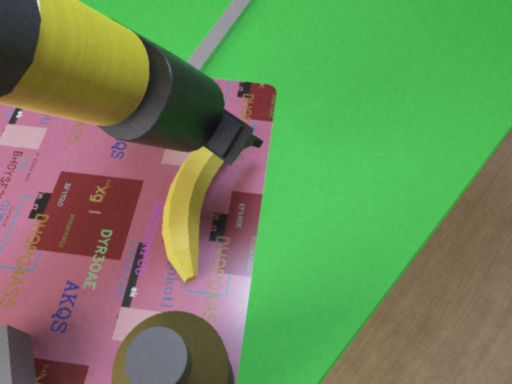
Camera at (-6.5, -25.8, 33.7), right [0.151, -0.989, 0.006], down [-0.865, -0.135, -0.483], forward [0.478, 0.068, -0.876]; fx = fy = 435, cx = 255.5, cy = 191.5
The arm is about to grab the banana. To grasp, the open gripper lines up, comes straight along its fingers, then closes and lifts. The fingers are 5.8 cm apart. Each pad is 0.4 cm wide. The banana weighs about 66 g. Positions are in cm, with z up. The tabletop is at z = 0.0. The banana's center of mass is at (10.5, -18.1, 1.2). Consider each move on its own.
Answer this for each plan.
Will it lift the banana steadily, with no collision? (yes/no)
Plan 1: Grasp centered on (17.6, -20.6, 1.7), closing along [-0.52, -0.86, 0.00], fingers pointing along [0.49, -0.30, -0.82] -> no
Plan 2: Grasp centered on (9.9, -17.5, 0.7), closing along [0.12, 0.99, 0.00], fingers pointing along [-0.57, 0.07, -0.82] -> yes
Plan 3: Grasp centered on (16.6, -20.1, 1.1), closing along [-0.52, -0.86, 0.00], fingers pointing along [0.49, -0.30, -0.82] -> no
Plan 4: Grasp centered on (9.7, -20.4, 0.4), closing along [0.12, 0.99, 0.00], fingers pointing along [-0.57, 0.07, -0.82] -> no
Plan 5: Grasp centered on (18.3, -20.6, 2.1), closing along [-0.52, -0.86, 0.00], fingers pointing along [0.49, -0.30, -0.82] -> no
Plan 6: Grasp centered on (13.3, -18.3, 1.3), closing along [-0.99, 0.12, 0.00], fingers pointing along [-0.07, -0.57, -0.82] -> no
